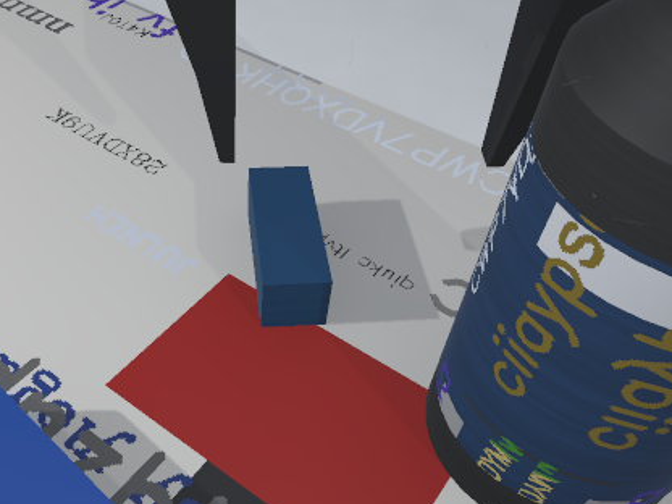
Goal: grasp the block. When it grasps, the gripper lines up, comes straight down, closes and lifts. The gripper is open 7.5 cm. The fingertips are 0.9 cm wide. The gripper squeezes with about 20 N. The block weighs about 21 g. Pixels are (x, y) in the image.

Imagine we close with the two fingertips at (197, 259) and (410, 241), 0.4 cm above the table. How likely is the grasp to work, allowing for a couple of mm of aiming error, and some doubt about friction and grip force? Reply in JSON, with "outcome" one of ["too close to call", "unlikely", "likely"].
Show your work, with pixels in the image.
Way in: clear.
The fingers overlap it by 1.6 cm from their tips.
Width at the pads: 2.0 cm
Once gripped, the pads press on it head-on.
Weight: about 21 g
Center of mass: (285, 242), 0.2 cm horizontally from the middle of where it's gripped
The pads can hold that.
Answer: {"outcome": "likely"}
